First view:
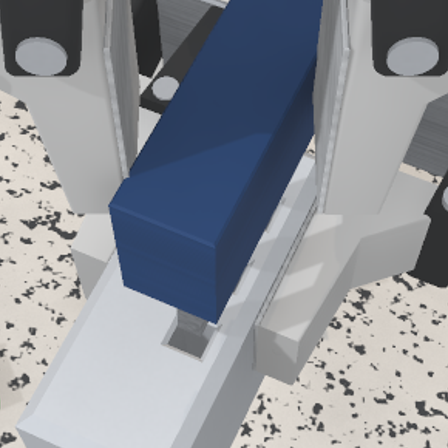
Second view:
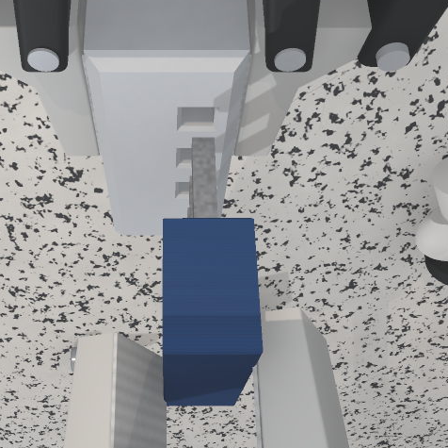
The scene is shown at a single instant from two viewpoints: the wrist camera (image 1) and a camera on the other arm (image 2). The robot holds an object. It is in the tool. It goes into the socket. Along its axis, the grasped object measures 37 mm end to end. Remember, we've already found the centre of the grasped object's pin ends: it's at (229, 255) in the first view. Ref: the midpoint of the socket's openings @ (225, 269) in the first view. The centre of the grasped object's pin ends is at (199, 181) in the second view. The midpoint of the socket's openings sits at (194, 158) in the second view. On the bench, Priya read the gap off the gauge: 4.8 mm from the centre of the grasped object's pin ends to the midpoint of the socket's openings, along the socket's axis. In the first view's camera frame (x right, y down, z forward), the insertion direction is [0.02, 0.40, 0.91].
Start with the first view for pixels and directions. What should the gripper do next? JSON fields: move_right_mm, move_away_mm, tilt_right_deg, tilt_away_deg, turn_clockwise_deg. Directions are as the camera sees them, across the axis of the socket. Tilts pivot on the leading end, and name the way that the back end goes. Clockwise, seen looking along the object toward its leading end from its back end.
{"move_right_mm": -0.6, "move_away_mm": 0.3, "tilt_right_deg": 0, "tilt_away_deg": 0, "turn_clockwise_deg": 0}

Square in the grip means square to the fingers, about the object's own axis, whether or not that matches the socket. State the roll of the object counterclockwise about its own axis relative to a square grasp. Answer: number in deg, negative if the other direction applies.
-24
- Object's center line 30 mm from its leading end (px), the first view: (231, 133)
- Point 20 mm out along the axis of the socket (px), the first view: (225, 198)
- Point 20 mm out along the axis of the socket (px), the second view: (197, 258)
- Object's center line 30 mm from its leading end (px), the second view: (203, 343)
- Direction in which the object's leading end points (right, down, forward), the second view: [0.00, -0.90, 0.43]
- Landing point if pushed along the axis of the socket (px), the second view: (198, 158)
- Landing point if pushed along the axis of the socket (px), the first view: (229, 270)
